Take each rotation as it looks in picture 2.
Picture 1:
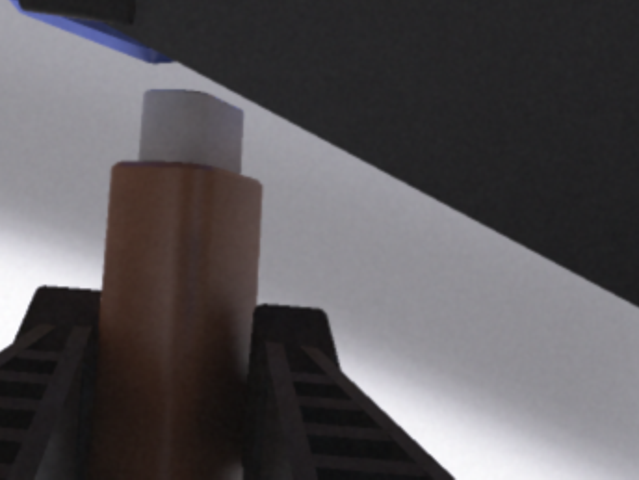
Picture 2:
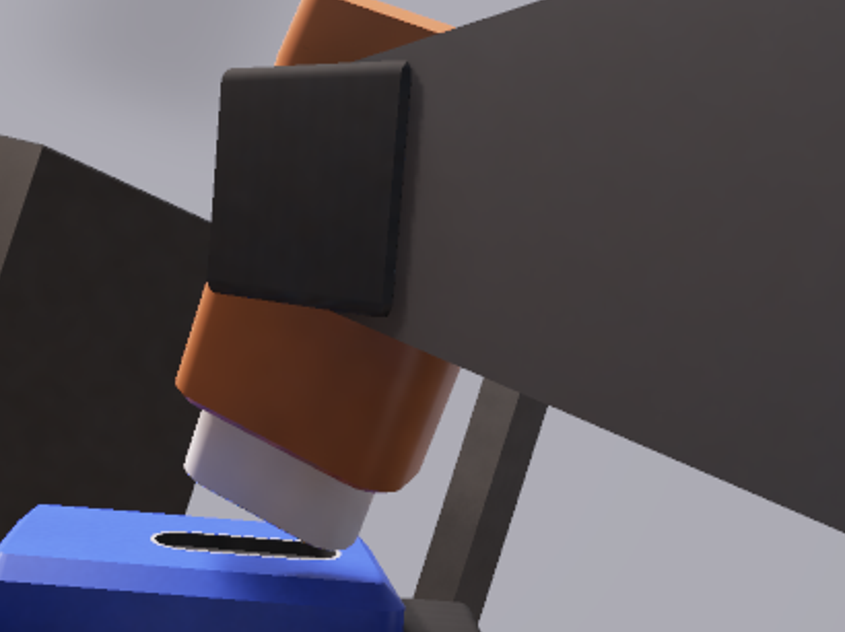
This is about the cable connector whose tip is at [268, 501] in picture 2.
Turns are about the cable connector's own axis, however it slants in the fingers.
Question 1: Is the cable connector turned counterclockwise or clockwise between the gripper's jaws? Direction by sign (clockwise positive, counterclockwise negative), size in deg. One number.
-21.0
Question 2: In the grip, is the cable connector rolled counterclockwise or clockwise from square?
Counterclockwise
